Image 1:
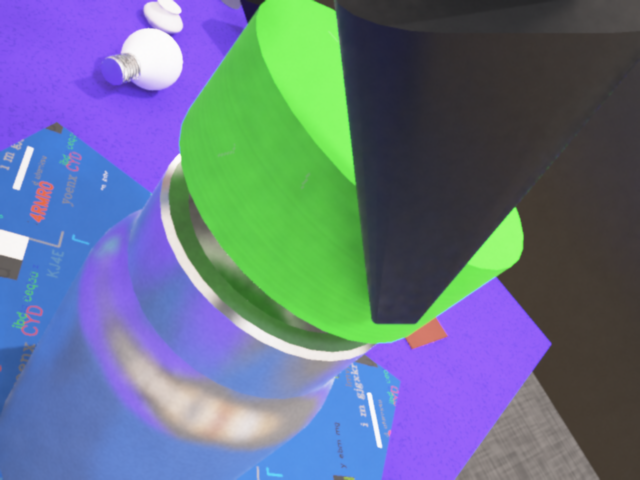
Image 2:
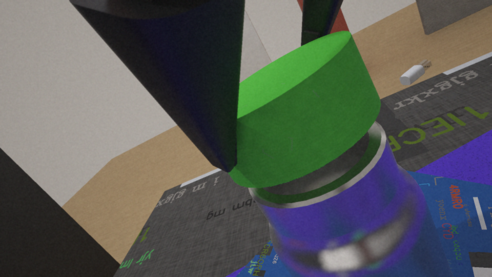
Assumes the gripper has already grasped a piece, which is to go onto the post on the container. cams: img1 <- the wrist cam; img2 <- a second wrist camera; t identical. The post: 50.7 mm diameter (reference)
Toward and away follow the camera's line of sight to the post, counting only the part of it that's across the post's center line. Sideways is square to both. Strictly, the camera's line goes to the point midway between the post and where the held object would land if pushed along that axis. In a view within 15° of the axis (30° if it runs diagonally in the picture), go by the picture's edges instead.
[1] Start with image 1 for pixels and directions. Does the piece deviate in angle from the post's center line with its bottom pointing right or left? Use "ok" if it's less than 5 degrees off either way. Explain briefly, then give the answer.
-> Bottom at x=319, y=205
10 mm back along its center line: x=355, y=169
If it were straight, that would be at x=352, y=167
The difference has a component of 3.2 px right
At about 5.93 px/mm, that's 3.2 / 5.93 = 0.5 mm
Its upper end leans asin(0.5 / 10) = 3° that way, so its bottom points left
So: ok
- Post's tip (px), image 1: x=291, y=235
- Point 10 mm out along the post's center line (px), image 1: x=322, y=201
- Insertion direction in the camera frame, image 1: [-0.57, 0.60, 0.56]
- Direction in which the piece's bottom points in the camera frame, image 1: [-0.62, 0.57, 0.54]
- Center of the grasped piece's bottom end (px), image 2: x=297, y=132
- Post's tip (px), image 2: x=308, y=153
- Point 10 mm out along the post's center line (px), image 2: x=296, y=130
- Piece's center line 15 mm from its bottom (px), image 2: x=276, y=96
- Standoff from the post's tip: 9.0 mm
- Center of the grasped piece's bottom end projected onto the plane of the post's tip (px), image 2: x=308, y=153
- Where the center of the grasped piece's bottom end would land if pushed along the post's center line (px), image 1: x=292, y=235
